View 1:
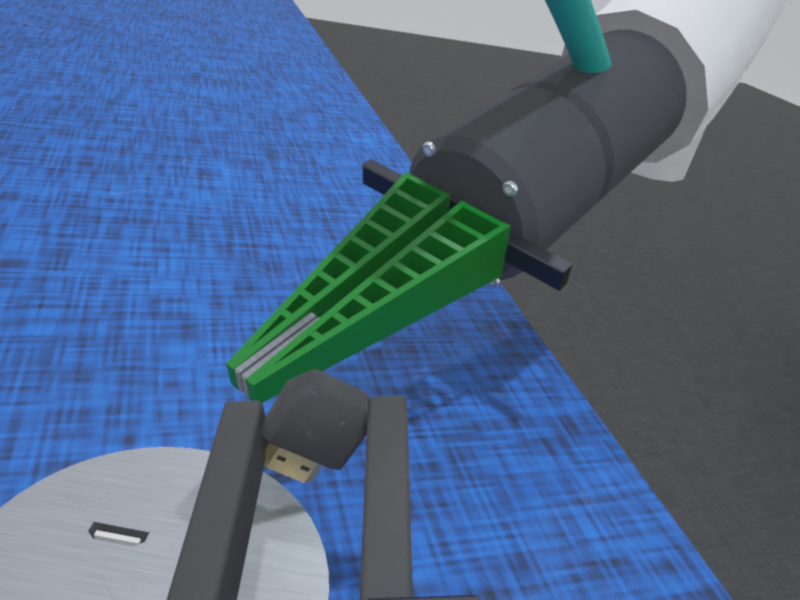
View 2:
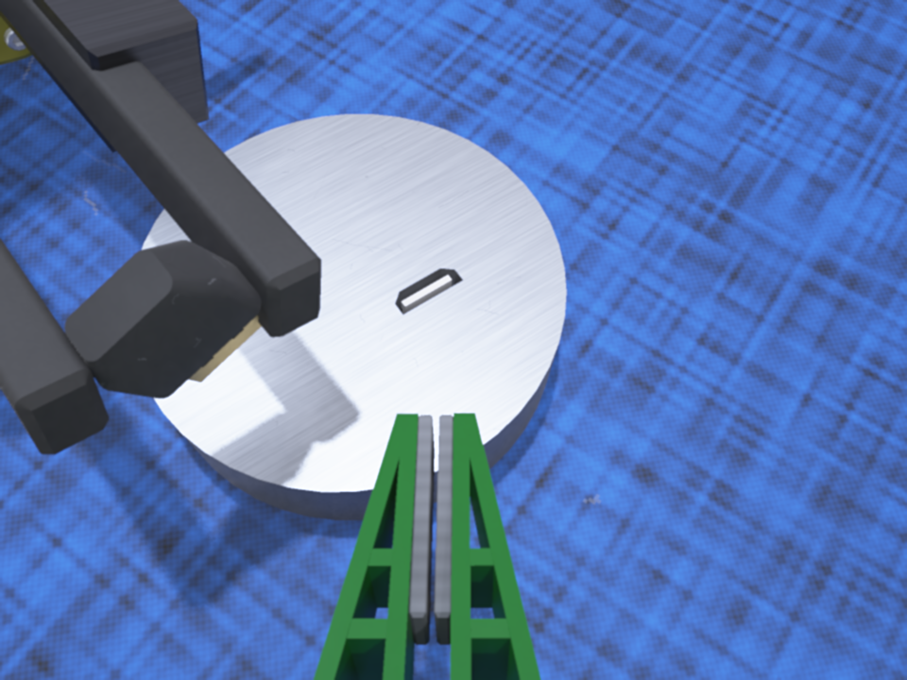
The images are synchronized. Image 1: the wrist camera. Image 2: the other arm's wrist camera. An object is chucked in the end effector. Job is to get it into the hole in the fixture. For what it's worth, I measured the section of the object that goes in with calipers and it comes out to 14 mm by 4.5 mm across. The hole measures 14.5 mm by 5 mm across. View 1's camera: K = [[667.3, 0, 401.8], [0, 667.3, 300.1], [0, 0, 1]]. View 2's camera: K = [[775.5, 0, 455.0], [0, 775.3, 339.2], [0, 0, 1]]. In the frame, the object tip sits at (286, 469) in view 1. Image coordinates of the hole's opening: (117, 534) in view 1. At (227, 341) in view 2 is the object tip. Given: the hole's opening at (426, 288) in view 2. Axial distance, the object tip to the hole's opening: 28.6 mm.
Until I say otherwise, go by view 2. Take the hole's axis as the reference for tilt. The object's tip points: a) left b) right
b
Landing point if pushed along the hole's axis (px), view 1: (275, 546)
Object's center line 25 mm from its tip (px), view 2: (125, 307)
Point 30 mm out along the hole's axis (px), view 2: (423, 197)
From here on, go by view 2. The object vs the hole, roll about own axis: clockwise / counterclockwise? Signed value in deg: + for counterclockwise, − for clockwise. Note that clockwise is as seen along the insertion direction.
5
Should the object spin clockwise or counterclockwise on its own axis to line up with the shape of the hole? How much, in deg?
Clockwise, 5°
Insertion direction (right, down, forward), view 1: [-0.19, 0.84, 0.51]
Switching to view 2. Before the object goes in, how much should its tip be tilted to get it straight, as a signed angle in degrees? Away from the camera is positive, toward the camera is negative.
-13°
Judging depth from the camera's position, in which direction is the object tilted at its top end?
Toward the camera's position
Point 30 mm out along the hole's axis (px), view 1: (113, 448)
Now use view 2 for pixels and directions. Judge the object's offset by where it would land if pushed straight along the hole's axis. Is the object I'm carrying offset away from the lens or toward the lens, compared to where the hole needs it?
It's offset toward the lens.
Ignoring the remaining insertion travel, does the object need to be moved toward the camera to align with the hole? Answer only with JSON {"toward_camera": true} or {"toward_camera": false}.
{"toward_camera": false}
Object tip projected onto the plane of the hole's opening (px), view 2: (265, 409)
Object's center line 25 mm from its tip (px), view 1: (336, 394)
